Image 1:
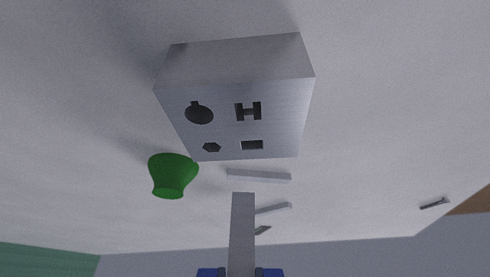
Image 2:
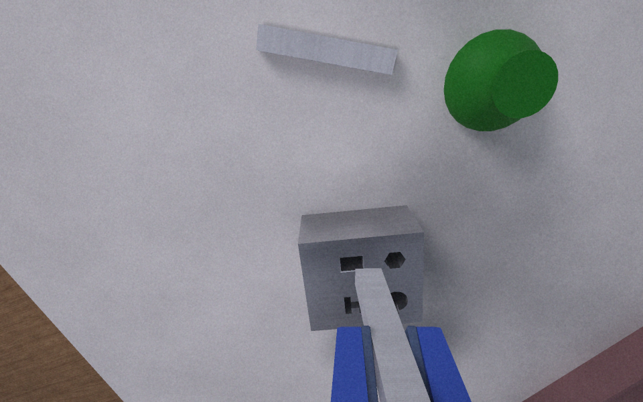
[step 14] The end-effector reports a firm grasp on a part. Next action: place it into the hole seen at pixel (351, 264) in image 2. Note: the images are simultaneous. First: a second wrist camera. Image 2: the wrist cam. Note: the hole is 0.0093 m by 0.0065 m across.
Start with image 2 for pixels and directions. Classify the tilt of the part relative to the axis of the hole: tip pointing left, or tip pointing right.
Left
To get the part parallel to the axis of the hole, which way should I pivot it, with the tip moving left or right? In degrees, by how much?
2° right
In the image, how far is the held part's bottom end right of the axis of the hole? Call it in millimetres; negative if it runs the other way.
5.1
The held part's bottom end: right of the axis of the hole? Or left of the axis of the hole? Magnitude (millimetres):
5.1 mm right
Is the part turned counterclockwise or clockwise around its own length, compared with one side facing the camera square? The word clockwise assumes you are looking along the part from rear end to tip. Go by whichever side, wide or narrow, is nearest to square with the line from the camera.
Clockwise
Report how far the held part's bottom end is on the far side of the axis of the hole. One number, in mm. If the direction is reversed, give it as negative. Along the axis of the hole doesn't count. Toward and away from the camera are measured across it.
-6.9
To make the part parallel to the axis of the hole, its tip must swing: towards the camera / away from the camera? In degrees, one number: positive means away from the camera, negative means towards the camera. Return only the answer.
-1
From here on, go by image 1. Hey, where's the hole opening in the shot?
x=251, y=145
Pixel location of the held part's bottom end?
x=243, y=194
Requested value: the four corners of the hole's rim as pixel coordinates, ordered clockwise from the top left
x=240, y=141, x=262, y=140, x=262, y=148, x=241, y=150
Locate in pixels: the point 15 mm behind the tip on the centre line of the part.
x=242, y=235
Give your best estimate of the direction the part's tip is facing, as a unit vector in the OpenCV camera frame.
[0.03, -0.81, 0.58]
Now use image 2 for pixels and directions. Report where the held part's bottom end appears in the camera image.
x=367, y=275
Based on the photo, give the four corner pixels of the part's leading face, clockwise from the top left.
x=355, y=268, x=381, y=268, x=380, y=283, x=354, y=283
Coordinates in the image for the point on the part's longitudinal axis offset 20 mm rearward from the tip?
x=379, y=315
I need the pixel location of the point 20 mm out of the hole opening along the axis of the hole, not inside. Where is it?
x=356, y=295
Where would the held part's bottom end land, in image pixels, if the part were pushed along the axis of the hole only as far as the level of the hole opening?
x=361, y=247
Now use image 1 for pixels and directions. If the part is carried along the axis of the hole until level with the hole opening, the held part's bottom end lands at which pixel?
x=243, y=154
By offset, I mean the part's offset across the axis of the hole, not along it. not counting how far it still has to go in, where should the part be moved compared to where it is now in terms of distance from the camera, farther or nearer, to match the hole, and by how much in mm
nearer, 7.6 mm
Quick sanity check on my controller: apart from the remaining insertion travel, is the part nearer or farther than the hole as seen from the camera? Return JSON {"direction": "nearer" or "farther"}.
{"direction": "farther"}
